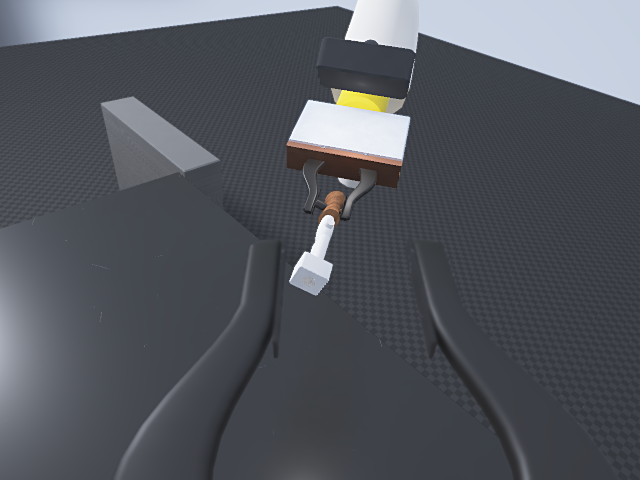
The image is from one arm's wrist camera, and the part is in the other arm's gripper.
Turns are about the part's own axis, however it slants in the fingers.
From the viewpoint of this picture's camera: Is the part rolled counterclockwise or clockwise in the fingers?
Clockwise
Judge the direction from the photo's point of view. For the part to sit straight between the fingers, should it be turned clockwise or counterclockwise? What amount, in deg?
Counterclockwise, 21°
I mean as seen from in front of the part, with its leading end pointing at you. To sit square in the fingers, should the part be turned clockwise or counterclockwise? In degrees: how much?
Counterclockwise, 21°
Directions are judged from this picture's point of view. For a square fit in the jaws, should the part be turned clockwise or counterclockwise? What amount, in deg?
Counterclockwise, 21°
